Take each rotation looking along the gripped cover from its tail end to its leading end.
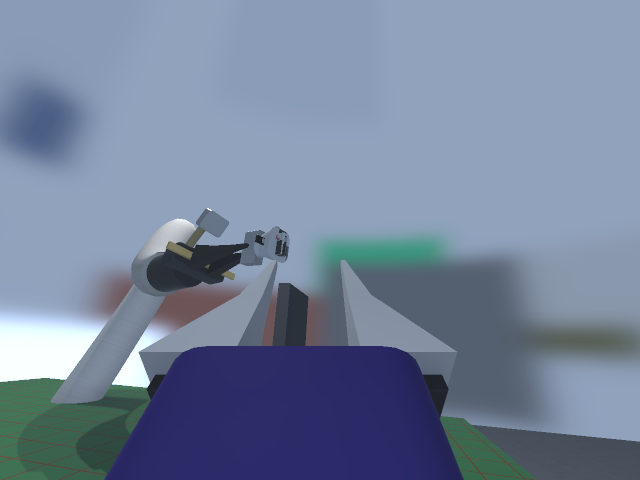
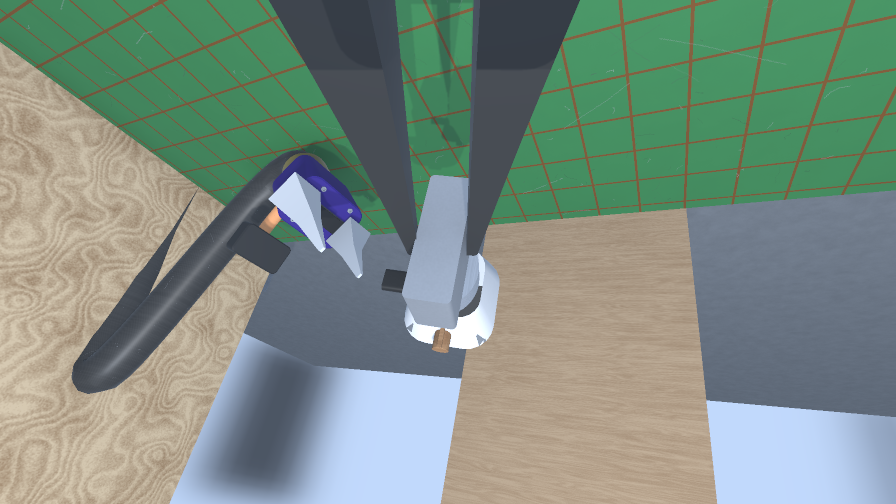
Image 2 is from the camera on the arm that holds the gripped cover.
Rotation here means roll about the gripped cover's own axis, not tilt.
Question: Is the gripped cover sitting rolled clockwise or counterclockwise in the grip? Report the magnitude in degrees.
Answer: clockwise, 10°

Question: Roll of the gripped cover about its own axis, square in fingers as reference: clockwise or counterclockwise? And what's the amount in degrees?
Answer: clockwise, 10°
